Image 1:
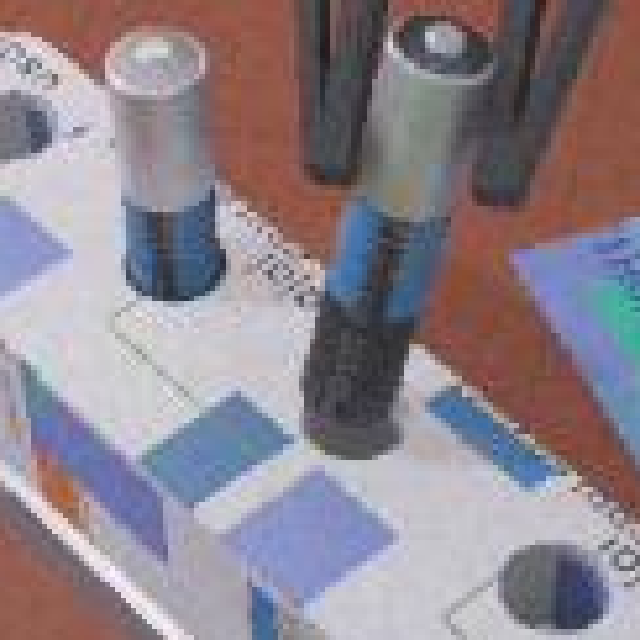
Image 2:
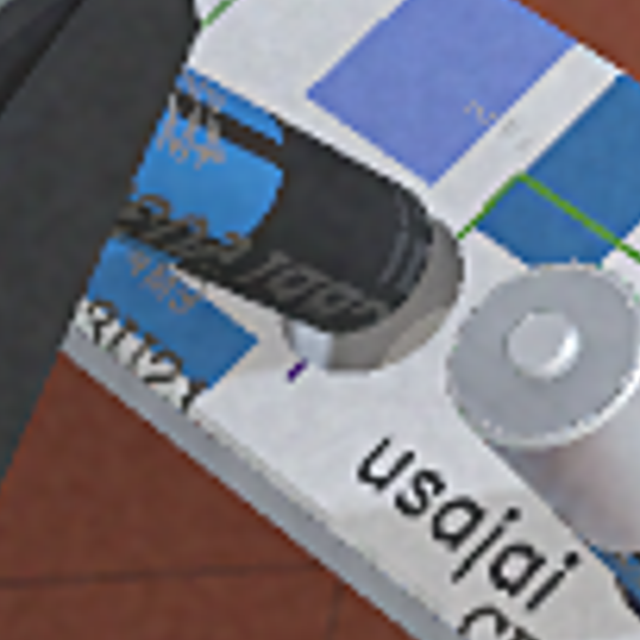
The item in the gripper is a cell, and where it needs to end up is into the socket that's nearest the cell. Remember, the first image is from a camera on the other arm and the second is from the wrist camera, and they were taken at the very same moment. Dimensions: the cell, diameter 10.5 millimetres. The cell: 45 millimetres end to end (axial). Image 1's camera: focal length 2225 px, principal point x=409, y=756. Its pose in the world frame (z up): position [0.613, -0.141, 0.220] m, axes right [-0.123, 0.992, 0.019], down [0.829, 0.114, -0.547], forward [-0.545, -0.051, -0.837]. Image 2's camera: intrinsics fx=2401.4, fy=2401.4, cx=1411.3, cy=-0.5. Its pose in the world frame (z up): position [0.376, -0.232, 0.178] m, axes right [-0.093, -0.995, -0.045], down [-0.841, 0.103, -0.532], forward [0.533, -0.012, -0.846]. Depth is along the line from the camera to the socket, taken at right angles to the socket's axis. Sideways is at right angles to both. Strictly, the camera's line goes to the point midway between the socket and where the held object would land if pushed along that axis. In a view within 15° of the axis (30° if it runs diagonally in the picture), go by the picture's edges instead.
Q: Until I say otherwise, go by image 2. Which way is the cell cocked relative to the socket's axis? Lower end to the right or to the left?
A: Right

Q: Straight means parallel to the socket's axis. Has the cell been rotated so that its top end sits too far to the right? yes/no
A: no

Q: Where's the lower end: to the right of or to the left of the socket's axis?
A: Right

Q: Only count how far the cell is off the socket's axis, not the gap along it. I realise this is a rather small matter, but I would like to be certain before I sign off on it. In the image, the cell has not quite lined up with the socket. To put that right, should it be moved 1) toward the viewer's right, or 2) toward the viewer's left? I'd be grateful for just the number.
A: 2
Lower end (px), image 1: x=346, y=394
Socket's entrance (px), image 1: x=355, y=417
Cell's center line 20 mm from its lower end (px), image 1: x=387, y=248
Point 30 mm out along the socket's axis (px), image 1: x=355, y=210
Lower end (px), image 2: x=362, y=258
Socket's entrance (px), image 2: x=371, y=288
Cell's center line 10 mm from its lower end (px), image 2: x=261, y=208
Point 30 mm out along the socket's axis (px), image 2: x=149, y=56
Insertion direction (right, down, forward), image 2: [0.04, 0.53, 0.85]
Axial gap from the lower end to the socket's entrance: 3.9 mm
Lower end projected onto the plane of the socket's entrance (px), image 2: x=386, y=283
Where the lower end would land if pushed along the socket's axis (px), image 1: x=346, y=418
